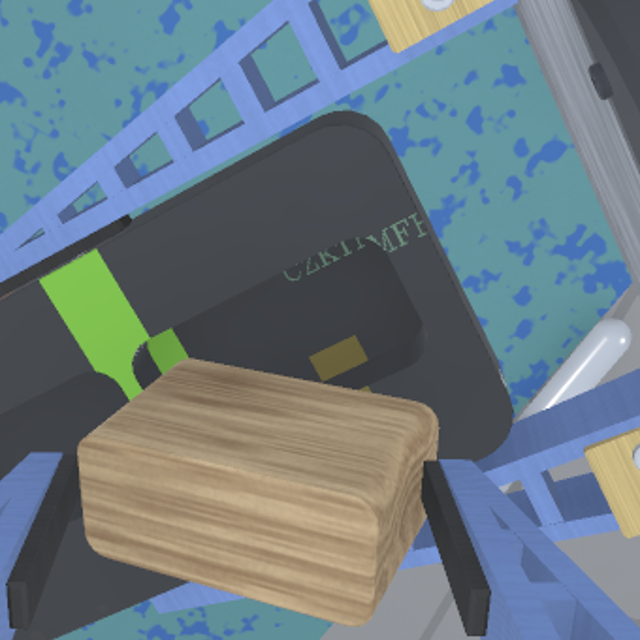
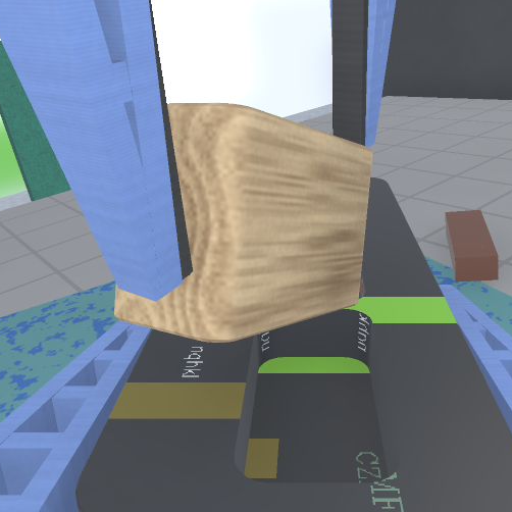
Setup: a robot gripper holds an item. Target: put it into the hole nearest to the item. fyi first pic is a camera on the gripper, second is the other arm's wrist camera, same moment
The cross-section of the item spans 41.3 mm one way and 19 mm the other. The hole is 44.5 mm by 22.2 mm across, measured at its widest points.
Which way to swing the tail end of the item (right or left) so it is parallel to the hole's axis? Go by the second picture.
Left
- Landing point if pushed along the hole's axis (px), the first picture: [305, 403]
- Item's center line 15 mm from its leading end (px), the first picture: [257, 485]
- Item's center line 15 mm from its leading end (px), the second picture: [262, 211]
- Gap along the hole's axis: 12.4 mm

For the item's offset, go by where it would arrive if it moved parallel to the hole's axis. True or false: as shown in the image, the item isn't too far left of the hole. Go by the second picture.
False

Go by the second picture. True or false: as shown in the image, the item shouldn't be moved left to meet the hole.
True
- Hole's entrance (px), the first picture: [276, 353]

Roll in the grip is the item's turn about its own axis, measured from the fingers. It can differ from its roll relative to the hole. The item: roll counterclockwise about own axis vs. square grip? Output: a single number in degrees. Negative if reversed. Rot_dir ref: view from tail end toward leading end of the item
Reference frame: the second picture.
1.4
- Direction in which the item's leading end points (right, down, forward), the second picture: [-0.09, 0.99, 0.09]
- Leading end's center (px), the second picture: [254, 309]

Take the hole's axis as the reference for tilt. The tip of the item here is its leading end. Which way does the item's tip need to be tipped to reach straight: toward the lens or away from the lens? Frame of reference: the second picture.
Away from the lens, by 17.9°.

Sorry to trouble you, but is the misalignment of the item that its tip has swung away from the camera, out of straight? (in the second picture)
No
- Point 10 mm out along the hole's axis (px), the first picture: [269, 376]
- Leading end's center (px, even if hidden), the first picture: [299, 435]
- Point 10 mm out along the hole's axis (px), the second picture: [316, 322]

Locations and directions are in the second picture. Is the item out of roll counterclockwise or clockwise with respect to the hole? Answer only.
Clockwise
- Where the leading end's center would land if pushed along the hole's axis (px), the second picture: [257, 376]
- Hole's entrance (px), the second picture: [315, 375]
